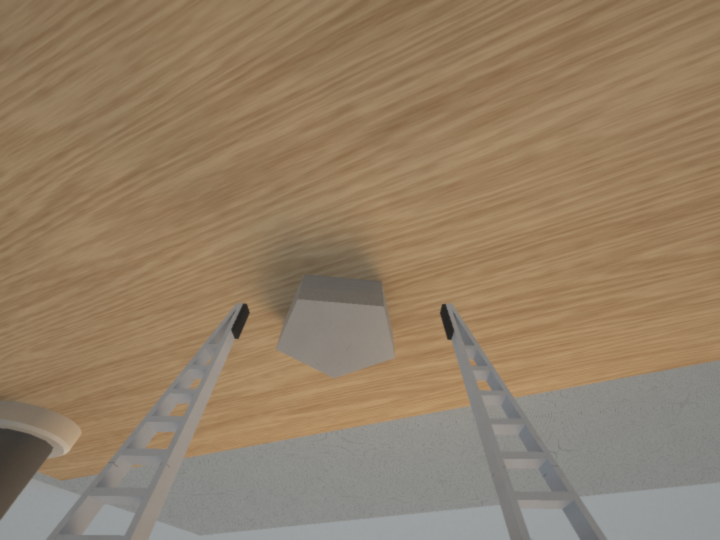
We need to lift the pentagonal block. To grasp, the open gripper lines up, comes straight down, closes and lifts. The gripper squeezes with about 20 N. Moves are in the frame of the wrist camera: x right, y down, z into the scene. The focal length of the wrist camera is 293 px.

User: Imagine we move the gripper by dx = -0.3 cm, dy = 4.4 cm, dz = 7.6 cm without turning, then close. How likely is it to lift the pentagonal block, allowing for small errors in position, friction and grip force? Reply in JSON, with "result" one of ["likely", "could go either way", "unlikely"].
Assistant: {"result": "unlikely"}

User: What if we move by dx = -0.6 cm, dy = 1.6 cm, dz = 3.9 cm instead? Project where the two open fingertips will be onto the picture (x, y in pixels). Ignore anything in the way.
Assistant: [261, 323] and [415, 324]
